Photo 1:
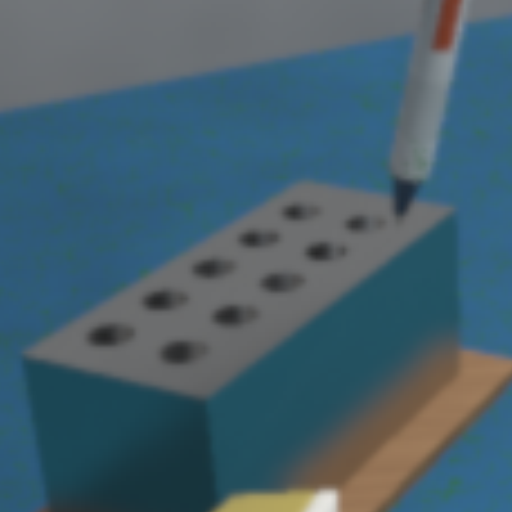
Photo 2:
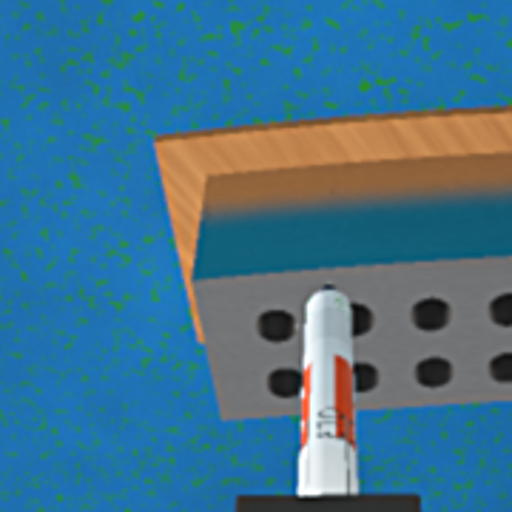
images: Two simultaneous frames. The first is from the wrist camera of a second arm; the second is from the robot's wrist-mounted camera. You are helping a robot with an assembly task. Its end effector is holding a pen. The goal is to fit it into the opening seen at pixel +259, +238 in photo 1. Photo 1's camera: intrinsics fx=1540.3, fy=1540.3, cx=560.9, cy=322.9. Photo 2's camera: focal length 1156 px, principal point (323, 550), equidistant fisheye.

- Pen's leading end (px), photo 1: (396, 226)
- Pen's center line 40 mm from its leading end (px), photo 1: (436, 44)
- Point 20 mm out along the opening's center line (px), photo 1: (250, 146)
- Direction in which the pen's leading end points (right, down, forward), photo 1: [-0.24, 0.80, 0.55]
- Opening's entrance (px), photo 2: (359, 377)
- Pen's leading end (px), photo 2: (328, 283)
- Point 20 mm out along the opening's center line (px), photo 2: (361, 443)
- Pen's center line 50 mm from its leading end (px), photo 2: (328, 402)
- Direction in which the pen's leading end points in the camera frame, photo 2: [0.00, -0.57, 0.82]
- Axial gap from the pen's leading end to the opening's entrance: 6.5 mm
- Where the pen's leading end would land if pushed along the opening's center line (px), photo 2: (328, 263)
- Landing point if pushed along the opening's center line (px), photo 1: (398, 256)

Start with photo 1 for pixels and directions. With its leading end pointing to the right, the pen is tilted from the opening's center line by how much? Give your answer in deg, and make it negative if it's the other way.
-12

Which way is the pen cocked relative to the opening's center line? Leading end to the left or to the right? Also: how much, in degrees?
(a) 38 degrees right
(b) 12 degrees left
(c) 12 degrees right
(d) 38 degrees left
b

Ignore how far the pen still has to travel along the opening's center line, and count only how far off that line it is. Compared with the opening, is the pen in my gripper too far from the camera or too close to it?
It's too close to the camera.

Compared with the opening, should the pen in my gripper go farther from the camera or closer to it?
It should go farther from the camera.

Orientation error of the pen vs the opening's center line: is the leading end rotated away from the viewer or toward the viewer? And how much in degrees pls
Away, 10 degrees

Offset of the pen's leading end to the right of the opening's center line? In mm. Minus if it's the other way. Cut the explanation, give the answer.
27.6

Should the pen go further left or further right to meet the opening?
left
